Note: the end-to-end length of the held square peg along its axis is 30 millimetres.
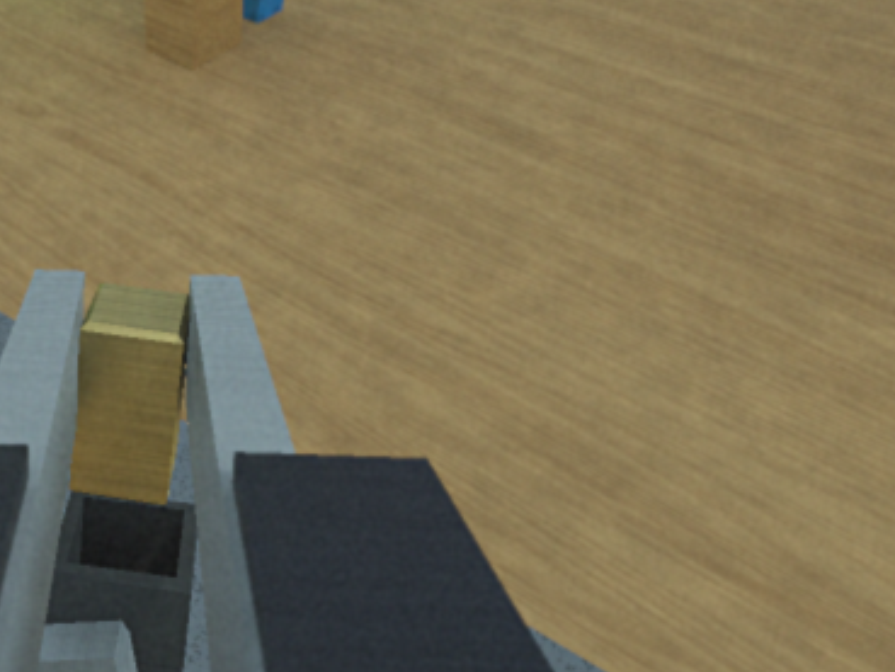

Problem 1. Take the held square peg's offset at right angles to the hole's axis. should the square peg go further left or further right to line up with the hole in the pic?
further right
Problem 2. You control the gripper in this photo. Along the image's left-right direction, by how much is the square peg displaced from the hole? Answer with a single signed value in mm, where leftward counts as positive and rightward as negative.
+1 mm
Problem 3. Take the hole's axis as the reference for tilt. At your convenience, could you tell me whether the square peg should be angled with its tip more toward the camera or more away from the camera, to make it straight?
Toward
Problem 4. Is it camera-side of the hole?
No.
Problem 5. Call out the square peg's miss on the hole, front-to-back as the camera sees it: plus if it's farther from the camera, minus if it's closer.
+3 mm
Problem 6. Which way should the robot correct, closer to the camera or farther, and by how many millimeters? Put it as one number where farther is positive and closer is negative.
-3 mm
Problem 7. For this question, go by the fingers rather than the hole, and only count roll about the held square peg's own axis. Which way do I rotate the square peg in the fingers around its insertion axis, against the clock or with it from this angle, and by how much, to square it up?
Against the clock, 8°
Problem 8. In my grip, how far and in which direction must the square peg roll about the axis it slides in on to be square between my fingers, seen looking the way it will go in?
8° counterclockwise
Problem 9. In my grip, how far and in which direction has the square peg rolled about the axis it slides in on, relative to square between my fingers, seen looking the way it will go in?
8° clockwise
